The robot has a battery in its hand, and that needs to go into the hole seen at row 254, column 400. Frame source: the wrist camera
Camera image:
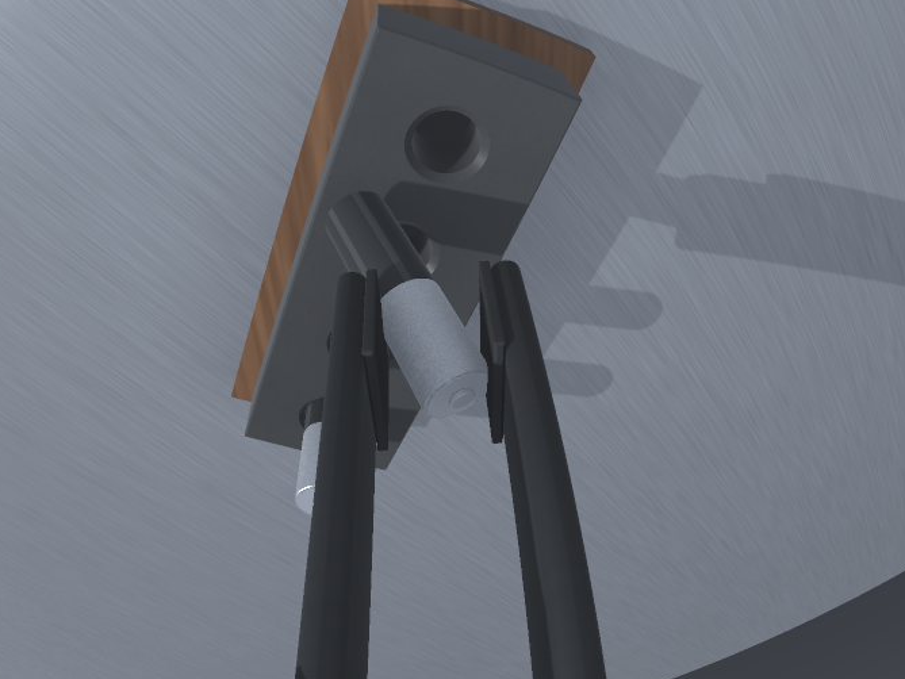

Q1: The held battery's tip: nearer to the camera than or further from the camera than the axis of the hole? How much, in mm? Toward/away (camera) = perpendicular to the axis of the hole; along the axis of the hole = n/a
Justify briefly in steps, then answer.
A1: Tip at (354, 215), hole at (400, 254)
Gap along the axis ≈ 4.9 mm
Pushed straight in, it lands at (355, 205)
Its miss has a component of 48.5 px nearer to the camera
Scale that way ≈ 3.7 px/mm
Offset = 48.5 / 3.7 = 13.1 mm
So: Nearer, 13.1 mm
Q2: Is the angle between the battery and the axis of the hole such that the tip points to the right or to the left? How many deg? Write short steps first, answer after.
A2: Tip at (354, 215)
50 mm back along its center line: (459, 395)
If it were straight, that would be at (341, 368)
The difference has a component of 121.9 px to the right
At about 5.88 px/mm, that's 121.9 / 5.88 = 20.7 mm
Its back end leans asin(20.7 / 50) = 24° that way, so its tip points to the left
So: Left, 24 degrees
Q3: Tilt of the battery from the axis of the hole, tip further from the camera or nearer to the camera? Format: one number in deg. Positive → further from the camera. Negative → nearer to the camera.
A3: -14
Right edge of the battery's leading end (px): (384, 207)
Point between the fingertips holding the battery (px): (431, 315)
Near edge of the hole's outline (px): (402, 227)
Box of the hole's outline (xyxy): [369, 227, 432, 280]
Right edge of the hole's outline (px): (432, 255)
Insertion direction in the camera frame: [0.06, -0.65, 0.76]
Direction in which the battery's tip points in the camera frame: [-0.37, -0.75, 0.55]
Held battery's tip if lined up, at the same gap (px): (401, 266)
